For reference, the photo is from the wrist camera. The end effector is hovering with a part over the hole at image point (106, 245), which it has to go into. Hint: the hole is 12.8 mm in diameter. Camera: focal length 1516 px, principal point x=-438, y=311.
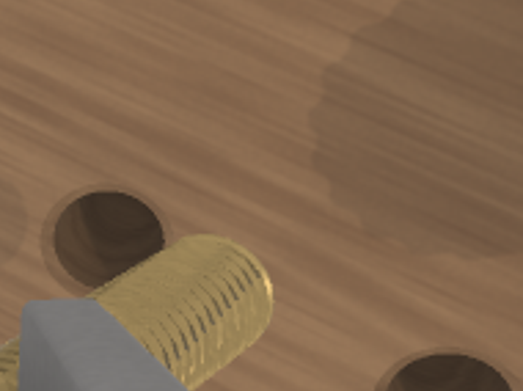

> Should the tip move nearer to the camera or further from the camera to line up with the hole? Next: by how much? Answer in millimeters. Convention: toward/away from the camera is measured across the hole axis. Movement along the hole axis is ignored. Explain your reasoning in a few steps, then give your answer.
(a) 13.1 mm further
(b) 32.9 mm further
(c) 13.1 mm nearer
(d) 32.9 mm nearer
Tip at x=211, y=293, hole at x=106, y=245
Gap along the axis ≈ 36.4 mm
Pushed straight in, it lands at x=247, y=180
Its miss has a component of 108.1 px nearer to the camera
Scale that way ≈ 8.28 px/mm
Offset = 108.1 / 8.28 = 13.1 mm
Final answer: a

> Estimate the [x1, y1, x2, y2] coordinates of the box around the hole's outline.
[51, 194, 162, 294]

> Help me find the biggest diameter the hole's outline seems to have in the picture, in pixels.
112 px

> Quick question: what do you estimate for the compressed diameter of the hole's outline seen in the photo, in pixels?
100 px

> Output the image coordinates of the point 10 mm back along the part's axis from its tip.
x=167, y=324

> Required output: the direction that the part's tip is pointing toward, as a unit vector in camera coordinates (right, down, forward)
[0.68, -0.28, 0.67]

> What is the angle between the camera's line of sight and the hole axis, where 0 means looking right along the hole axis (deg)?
21 deg

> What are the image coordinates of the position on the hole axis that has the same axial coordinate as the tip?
x=44, y=363

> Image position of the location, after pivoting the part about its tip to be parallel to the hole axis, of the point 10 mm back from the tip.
x=198, y=333
